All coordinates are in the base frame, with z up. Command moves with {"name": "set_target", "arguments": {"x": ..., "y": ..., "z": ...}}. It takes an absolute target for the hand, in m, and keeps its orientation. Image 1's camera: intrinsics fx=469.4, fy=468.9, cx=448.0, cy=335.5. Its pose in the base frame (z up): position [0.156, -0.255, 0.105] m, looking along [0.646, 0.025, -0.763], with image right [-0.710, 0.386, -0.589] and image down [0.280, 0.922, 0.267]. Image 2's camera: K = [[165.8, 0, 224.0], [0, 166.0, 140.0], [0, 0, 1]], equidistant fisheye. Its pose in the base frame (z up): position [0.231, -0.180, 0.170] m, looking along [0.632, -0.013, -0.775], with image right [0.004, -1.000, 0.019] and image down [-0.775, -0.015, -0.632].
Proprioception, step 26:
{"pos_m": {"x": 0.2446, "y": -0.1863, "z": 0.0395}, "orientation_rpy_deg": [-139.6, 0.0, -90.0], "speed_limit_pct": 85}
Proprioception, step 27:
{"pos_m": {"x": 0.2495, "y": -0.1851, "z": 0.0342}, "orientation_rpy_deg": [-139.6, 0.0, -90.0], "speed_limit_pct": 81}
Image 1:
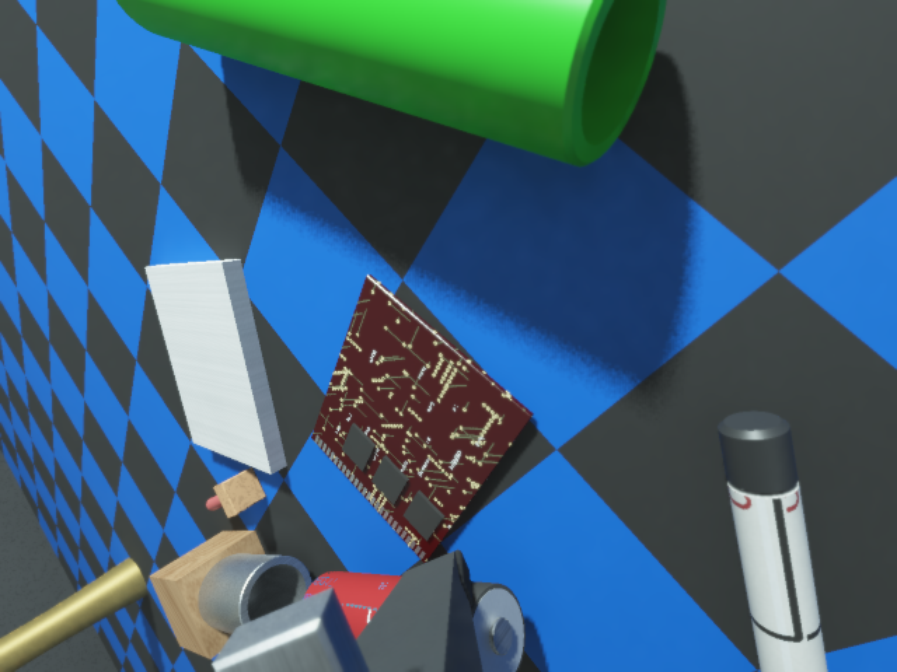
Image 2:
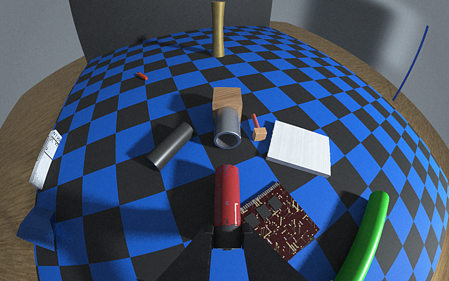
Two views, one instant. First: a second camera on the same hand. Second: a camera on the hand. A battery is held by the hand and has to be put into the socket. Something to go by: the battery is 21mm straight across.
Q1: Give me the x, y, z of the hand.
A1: {"x": 0.2495, "y": -0.1851, "z": 0.0342}
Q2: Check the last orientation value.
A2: [-139.6, 0.0, -90.0]
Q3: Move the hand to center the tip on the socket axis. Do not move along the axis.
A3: {"name": "set_target", "arguments": {"x": 0.2495, "y": -0.1855, "z": 0.0345}}
